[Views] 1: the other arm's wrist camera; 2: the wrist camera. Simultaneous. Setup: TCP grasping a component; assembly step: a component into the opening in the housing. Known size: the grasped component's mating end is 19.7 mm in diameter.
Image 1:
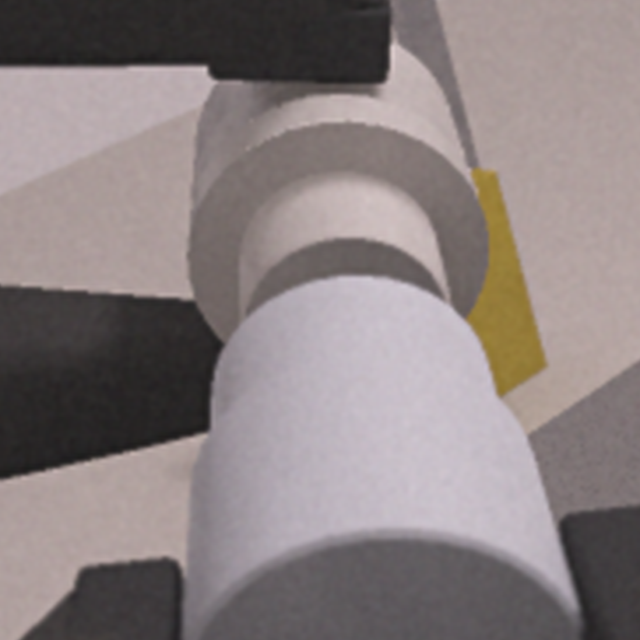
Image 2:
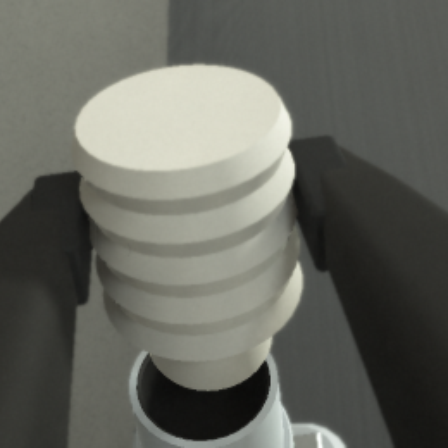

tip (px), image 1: (346, 326)
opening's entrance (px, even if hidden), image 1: (351, 395)
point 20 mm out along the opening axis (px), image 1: (337, 281)
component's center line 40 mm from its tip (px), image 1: (324, 144)
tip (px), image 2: (209, 339)
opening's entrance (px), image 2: (202, 378)
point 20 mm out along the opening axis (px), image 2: (188, 283)
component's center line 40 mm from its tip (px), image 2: (178, 121)
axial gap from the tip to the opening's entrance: 0.8 cm
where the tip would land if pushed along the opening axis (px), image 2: (215, 376)
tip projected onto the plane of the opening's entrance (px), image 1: (352, 376)

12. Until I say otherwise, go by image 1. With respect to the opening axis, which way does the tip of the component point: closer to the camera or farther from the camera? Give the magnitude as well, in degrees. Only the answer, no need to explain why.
0°

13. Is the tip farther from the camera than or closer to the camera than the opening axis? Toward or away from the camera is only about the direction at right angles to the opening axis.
closer

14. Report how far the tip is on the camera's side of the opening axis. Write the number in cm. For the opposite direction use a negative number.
0.2
